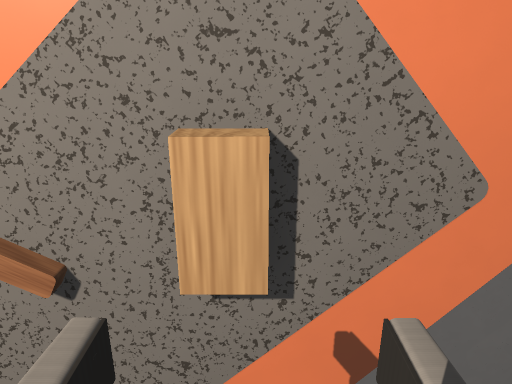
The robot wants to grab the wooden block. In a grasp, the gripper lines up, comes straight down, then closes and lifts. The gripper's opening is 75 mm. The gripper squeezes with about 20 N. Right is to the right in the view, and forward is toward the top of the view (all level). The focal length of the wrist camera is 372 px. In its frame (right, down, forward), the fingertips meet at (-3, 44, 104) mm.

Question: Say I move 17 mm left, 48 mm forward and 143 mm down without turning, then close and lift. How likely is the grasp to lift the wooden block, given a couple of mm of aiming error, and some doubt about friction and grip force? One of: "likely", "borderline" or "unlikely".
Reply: borderline

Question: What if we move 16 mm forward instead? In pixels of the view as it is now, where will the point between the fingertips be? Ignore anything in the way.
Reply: (244, 300)

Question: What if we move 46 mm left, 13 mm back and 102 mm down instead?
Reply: (167, 233)

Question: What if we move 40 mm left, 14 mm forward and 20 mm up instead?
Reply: (58, 364)

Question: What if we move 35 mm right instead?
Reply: (371, 349)

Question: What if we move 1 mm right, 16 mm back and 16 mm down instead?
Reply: (250, 352)

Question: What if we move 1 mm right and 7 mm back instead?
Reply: (247, 368)
